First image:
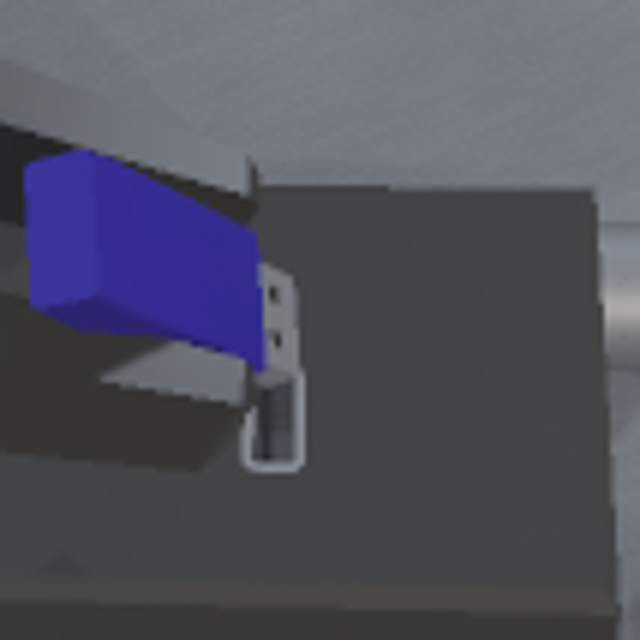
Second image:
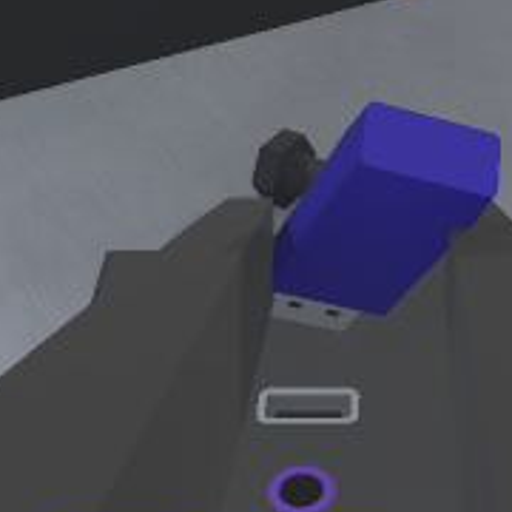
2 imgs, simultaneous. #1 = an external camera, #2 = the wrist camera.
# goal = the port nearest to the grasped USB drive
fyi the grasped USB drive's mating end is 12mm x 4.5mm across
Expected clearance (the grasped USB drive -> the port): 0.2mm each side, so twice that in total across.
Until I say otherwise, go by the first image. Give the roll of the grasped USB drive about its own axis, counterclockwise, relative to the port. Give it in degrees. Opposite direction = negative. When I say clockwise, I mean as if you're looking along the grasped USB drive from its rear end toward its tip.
0.0
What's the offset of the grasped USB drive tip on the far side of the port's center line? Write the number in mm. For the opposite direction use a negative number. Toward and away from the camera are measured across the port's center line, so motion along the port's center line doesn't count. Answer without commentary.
0.0
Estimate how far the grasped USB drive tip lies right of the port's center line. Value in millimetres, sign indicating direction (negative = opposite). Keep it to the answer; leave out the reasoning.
0.8
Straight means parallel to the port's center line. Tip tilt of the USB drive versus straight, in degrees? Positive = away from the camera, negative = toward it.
+22.2°
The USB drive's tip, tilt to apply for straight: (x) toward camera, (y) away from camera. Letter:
x
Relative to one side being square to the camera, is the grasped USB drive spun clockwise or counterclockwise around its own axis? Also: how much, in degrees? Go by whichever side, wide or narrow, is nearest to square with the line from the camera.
Counterclockwise, 32.8°
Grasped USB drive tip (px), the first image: (280, 331)
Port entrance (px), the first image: (274, 419)
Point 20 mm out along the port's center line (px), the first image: (273, 318)
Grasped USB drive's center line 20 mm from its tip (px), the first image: (196, 292)
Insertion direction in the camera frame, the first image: [0.07, 0.66, 0.75]
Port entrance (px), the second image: (308, 405)
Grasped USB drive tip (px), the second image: (303, 308)
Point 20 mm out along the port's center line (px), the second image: (302, 298)
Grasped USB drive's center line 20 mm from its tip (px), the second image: (349, 252)
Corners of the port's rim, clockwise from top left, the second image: (266, 394), (351, 393), (350, 417), (263, 417)
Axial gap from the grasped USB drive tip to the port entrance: 17.5 mm
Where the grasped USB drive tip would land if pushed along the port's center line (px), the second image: (308, 401)
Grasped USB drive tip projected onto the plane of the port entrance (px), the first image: (281, 419)
